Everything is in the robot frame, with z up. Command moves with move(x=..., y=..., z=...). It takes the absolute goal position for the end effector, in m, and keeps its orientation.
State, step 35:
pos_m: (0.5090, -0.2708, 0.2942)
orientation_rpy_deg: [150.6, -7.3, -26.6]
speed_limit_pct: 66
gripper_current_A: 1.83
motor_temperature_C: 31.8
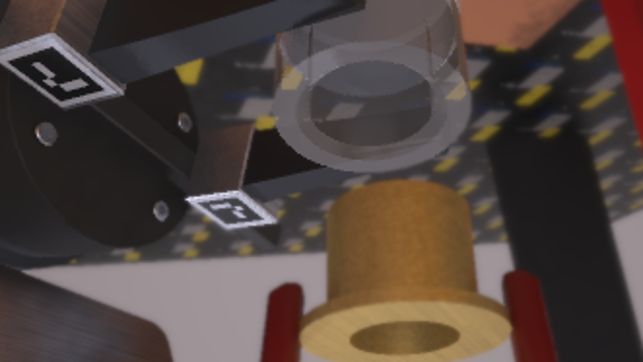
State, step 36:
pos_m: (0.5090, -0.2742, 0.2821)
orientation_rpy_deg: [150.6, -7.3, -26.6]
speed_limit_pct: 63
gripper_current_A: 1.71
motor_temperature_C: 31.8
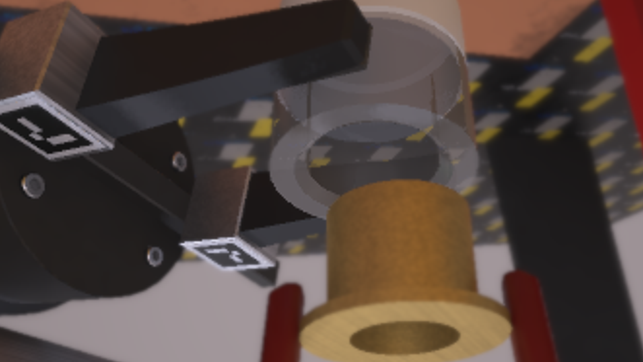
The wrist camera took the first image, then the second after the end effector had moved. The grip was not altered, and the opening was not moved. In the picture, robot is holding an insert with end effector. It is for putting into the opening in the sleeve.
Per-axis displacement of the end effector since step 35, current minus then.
(0.0000, -0.0034, -0.0121)
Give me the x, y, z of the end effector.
(0.5090, -0.2742, 0.2821)
